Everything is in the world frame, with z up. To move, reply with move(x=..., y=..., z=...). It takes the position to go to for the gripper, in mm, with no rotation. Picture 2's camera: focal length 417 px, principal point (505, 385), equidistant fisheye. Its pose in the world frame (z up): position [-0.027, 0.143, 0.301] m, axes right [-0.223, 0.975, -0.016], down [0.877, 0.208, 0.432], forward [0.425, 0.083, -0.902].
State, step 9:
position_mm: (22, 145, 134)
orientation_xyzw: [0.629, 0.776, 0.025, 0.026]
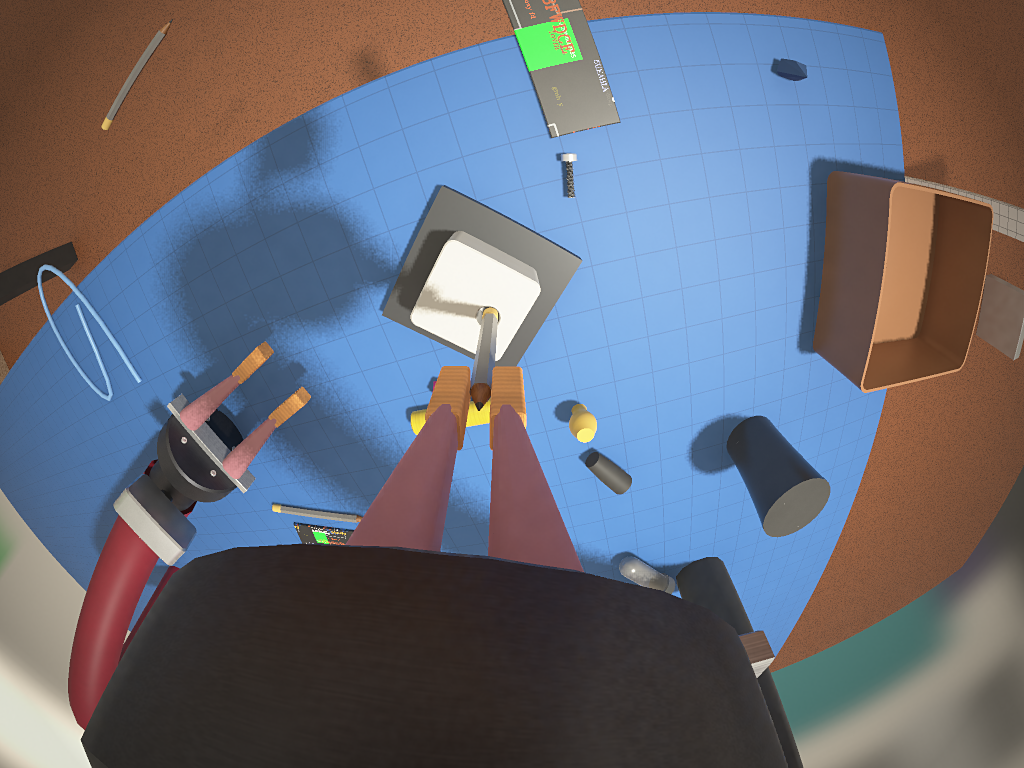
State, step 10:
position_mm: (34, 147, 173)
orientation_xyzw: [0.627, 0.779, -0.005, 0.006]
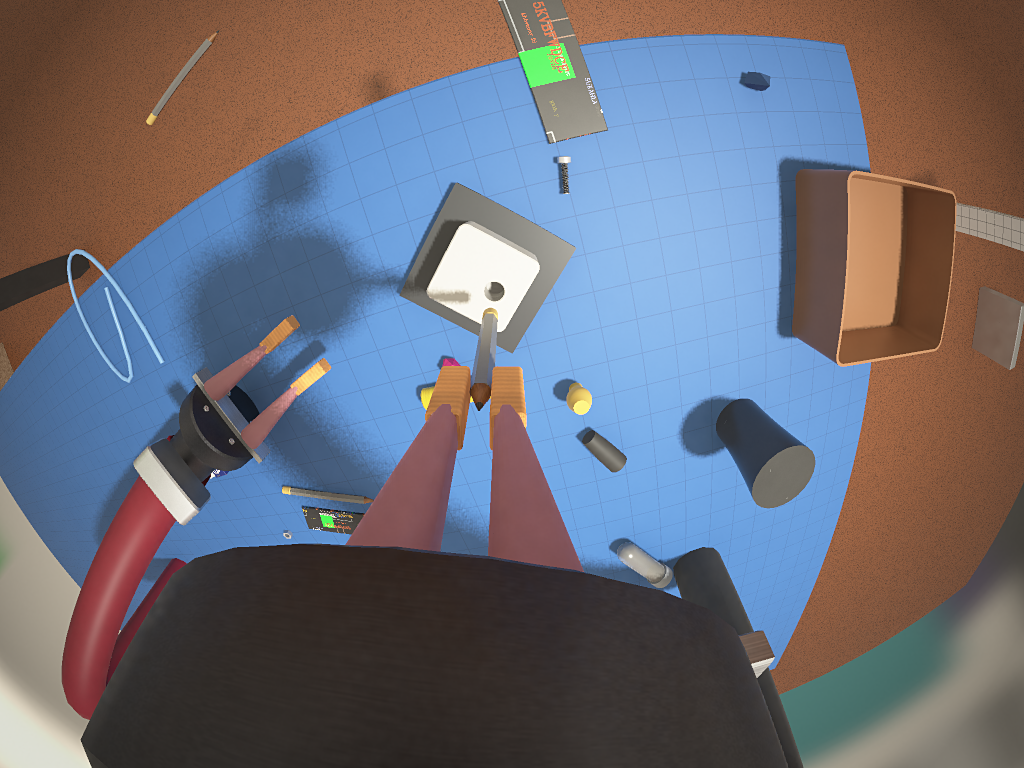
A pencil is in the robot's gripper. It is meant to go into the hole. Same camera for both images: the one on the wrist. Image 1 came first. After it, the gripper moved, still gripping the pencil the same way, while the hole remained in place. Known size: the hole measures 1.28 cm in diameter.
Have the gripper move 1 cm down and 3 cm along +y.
move(x=34, y=177, z=163)
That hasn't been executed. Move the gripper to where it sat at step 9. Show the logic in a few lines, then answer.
Now at (34, 147, 173)
Move by (-12, -2, -39)
x: 34 - 12 = 22
y: 147 - 2 = 145
z: 173 - 39 = 134
Answer: move(x=22, y=145, z=134)
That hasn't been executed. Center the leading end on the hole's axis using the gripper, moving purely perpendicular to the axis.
move(x=30, y=147, z=173)
